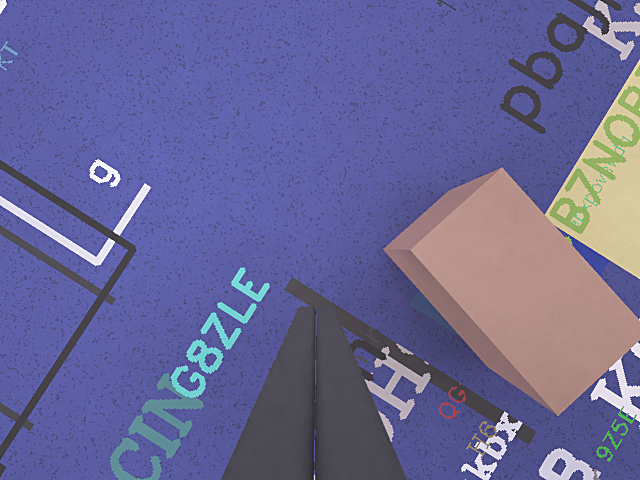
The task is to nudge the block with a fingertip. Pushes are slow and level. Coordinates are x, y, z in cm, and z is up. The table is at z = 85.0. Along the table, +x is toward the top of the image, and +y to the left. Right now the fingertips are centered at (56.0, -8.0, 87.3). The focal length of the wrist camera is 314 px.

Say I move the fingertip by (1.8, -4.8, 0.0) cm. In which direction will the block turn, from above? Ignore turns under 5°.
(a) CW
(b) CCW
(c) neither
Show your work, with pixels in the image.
The push goes from (316, 325) to (491, 260).
In the image, it goes mostly right.
The center of mass is at (493, 283). Projected to the push's height, it's at (508, 286).
The push's line passes above the center of mass.
Pushing right, above the center of mass, turns it clockwise.
Answer: a

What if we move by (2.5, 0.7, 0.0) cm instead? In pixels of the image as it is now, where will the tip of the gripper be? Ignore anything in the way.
(291, 233)

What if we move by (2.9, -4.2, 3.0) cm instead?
(548, 205)
